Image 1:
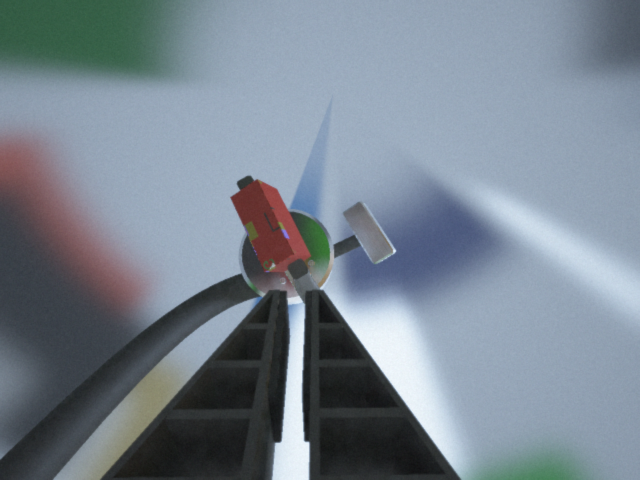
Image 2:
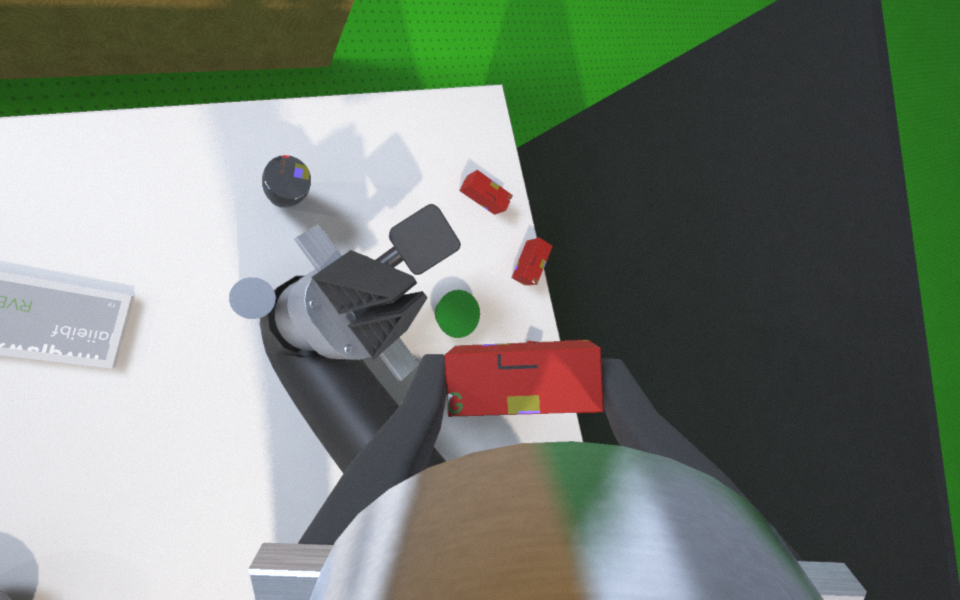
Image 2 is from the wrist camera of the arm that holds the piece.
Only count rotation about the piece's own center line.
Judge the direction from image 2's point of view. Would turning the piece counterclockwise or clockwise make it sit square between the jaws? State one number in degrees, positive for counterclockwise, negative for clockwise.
-4
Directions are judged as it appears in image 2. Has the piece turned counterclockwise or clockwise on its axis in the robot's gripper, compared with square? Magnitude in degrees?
4 deg counterclockwise
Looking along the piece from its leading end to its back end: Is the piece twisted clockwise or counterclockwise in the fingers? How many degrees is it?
4 deg clockwise
